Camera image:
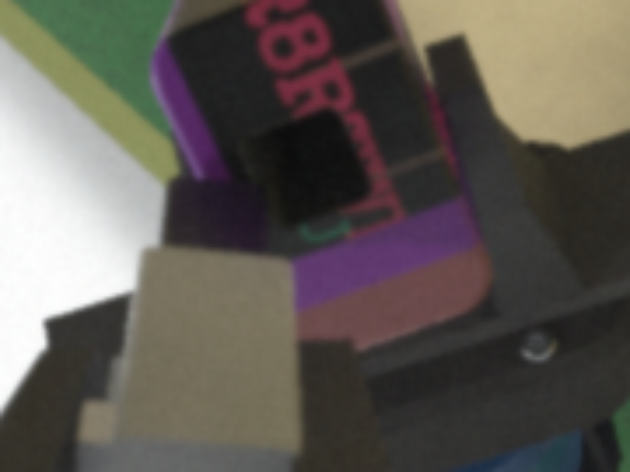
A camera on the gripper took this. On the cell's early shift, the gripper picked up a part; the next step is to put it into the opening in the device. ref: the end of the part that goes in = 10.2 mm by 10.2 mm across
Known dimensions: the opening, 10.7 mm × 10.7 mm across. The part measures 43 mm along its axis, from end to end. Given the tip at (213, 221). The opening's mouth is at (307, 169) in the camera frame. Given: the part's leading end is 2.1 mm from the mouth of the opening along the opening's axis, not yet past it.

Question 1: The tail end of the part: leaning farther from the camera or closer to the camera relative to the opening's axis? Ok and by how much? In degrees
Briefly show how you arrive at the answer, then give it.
Tip at (213, 221)
30 mm back along its center line: (203, 409)
If it were straight, that would be at (180, 375)
The difference has a component of 32.7 px farther from the camera
At about 10.53 px/mm, that's 32.7 / 10.53 = 3.1 mm
Its tail end leans asin(3.1 / 30) = 6° that way, so its tip points closer to the camera
So: Farther, 6 degrees

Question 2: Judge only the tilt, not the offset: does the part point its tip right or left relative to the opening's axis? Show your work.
Tip at (213, 221)
30 mm back along its center line: (203, 409)
If it were straight, that would be at (180, 375)
The difference has a component of 27.2 px right
At about 12.49 px/mm, that's 27.2 / 12.49 = 2.2 mm
Its tail end leans asin(2.2 / 30) = 4° that way, so its tip points left
So: Left

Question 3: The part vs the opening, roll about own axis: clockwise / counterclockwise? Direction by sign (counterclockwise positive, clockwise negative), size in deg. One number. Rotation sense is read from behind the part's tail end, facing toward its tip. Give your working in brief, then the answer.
Across its tip, its midline runs from (164, 216) to (260, 226)
Matched to the opening, that would run from (169, 237) to (257, 204)
So it's rolled about 31° clockwise
So: -31

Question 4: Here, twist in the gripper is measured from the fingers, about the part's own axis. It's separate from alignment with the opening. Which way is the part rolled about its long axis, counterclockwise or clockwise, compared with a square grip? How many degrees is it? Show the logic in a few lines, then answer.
Across its tip, its midline runs from (164, 216) to (260, 226)
Square in the fingers, that would run from (164, 223) to (261, 219)
So it's rolled about 10° clockwise
So: Clockwise, 10 degrees

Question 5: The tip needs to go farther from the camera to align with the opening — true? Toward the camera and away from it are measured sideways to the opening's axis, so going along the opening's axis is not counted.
No

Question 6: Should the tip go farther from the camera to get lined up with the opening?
No
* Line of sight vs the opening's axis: 22 degrees
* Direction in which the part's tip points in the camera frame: [-0.08, -0.53, 0.84]
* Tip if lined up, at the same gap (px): (306, 177)
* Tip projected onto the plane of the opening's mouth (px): (215, 212)
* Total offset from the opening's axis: 10.7 mm
